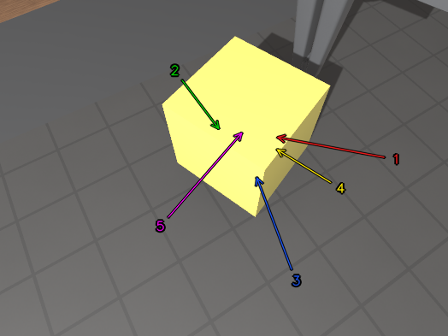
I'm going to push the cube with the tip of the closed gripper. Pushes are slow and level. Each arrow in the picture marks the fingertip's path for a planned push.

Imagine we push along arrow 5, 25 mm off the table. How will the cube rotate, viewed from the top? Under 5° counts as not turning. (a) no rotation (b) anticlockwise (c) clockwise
a
